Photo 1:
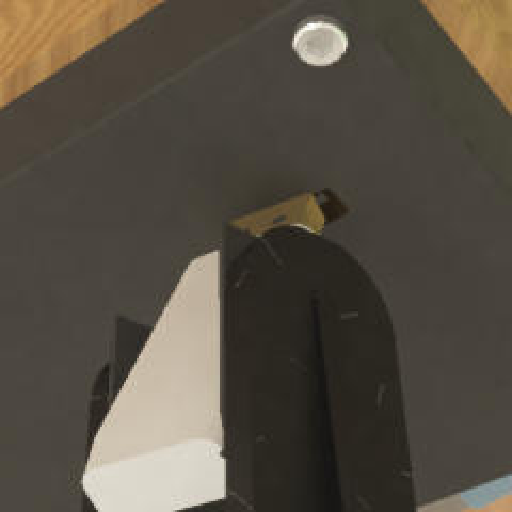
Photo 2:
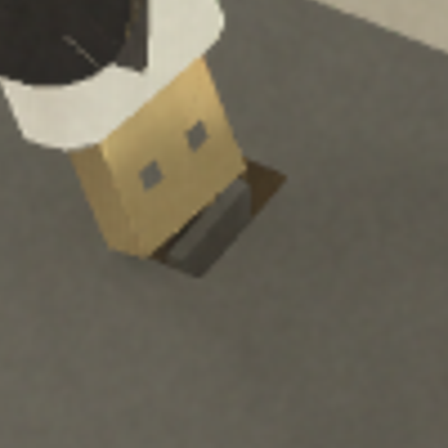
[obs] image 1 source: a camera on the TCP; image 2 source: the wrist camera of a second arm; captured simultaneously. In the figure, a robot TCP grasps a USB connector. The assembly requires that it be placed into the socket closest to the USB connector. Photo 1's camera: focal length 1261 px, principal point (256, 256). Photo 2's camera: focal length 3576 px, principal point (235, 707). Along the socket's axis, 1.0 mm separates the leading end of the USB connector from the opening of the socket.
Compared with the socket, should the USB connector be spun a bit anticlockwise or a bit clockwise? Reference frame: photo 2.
anticlockwise
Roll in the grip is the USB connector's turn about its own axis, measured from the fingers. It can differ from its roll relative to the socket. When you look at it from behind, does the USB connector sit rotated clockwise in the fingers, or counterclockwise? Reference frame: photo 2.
clockwise
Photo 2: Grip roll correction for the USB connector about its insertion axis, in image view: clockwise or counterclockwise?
counterclockwise
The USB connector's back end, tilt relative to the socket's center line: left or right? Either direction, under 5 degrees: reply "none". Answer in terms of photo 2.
left
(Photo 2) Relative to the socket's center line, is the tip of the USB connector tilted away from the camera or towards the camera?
towards
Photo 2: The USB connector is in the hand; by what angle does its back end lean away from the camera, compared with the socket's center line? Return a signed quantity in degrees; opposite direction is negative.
13
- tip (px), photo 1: (278, 220)
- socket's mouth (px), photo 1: (300, 219)
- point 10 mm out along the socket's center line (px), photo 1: (298, 275)
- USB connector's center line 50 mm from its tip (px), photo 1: (170, 458)
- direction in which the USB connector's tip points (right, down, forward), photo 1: [0.22, -0.49, 0.84]
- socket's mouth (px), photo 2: (217, 215)
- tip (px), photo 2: (178, 209)
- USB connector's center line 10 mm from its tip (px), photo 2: (135, 104)
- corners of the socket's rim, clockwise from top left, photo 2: (233, 152), (290, 176), (200, 280), (143, 255)
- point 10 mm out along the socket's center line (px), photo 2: (208, 122)
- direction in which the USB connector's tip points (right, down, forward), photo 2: [0.31, 0.71, 0.63]
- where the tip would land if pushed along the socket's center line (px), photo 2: (179, 219)
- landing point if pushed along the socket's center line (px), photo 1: (278, 214)
